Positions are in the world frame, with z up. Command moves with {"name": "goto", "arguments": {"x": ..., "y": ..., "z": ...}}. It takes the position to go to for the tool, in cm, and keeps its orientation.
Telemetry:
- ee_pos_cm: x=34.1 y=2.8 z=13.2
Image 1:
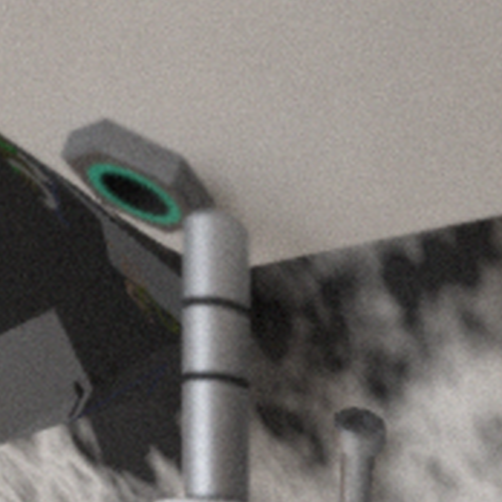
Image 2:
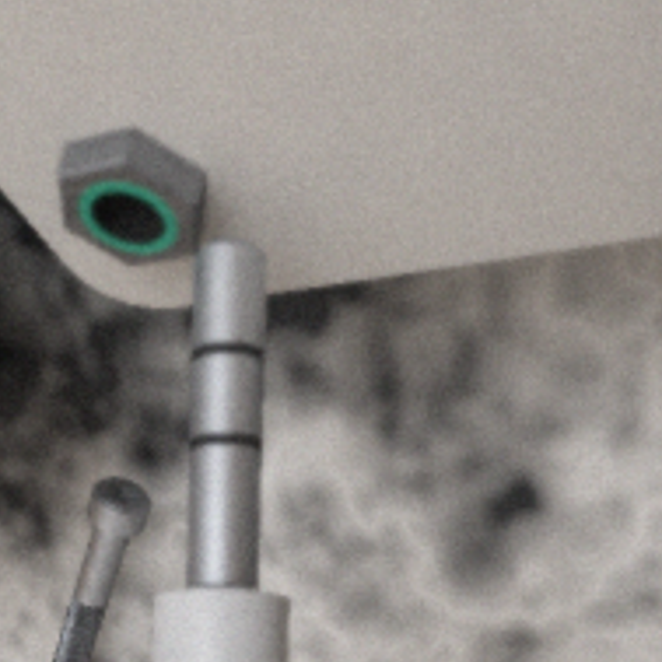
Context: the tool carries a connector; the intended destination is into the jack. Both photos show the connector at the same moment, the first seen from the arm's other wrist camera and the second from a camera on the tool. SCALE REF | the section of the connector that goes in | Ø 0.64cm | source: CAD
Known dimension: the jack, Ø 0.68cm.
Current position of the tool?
x=34.1 y=2.8 z=13.2

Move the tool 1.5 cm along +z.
{"name": "goto", "arguments": {"x": 34.1, "y": 2.8, "z": 14.7}}
